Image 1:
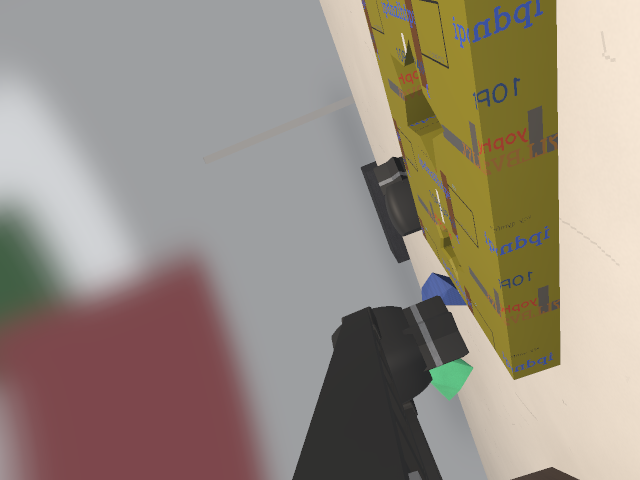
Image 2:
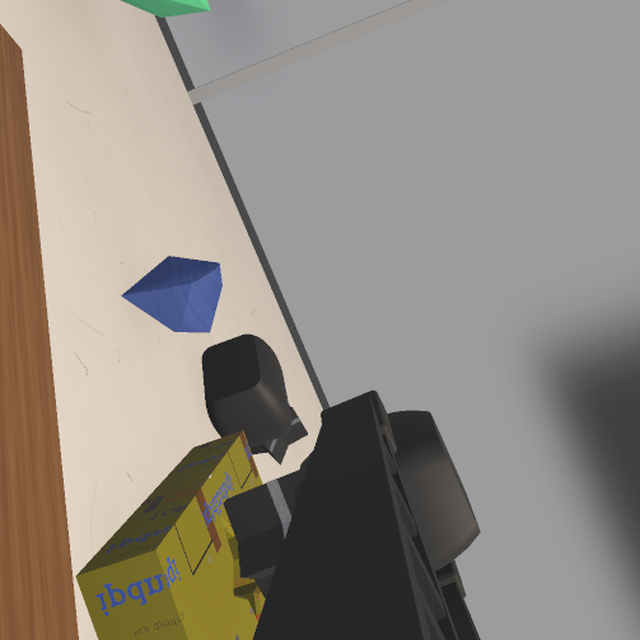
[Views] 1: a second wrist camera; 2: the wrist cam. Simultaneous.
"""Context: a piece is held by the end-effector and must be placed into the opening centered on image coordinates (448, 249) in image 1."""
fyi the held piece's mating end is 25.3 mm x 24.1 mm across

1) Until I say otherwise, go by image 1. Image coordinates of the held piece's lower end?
(455, 326)

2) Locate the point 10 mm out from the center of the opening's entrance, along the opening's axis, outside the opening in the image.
(425, 258)

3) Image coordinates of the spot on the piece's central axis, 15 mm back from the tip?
(417, 341)

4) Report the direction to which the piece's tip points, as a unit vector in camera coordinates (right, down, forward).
[0.91, -0.40, -0.13]

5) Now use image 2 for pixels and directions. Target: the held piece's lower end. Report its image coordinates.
(249, 548)

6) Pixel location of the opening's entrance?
(245, 567)

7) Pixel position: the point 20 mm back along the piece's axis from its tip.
(337, 513)

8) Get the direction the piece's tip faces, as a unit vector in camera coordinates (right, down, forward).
[-0.91, 0.40, 0.13]

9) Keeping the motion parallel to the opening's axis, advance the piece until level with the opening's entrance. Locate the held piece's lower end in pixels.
(202, 563)

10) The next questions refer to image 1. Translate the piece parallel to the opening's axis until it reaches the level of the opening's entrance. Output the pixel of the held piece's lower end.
(482, 317)

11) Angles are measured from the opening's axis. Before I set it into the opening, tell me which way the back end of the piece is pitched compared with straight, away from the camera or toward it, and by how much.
Away from the camera by 2°

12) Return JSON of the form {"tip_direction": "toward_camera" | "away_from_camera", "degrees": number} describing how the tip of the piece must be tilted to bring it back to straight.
{"tip_direction": "away_from_camera", "degrees": 2}

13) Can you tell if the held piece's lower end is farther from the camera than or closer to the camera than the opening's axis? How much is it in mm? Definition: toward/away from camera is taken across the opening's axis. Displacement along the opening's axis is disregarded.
9.2 mm closer

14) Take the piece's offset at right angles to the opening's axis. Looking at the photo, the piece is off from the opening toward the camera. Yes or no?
Yes

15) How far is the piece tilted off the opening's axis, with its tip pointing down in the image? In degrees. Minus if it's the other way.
-2

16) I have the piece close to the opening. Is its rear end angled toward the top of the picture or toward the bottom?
Bottom

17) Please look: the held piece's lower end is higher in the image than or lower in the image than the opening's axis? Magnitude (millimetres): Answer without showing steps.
28.7 mm lower

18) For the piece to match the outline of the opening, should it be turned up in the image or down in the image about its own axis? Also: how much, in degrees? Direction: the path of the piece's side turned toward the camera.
3° down
